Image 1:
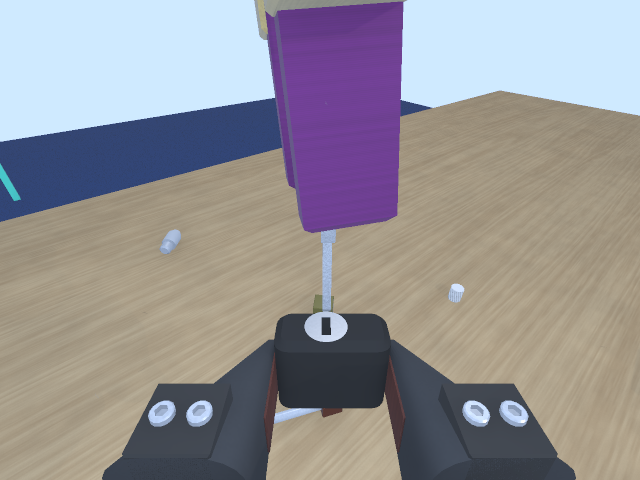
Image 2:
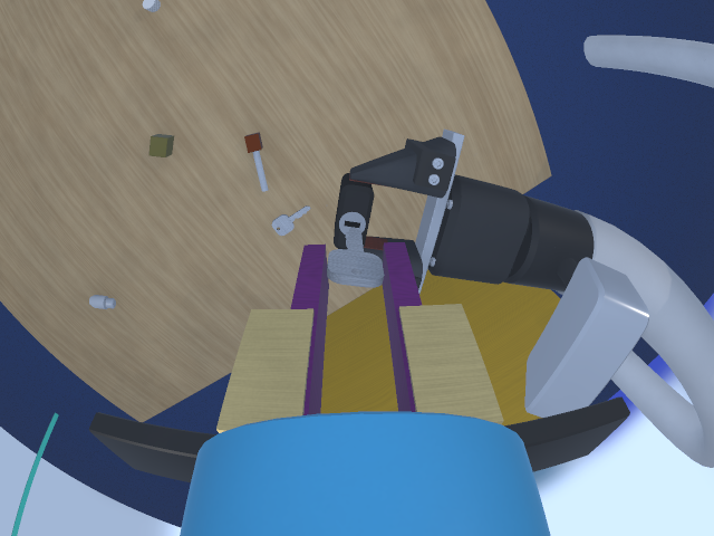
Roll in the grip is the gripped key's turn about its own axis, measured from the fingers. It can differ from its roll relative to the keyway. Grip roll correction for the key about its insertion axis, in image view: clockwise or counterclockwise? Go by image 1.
counterclockwise
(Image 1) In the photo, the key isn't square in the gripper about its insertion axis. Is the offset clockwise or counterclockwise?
Clockwise
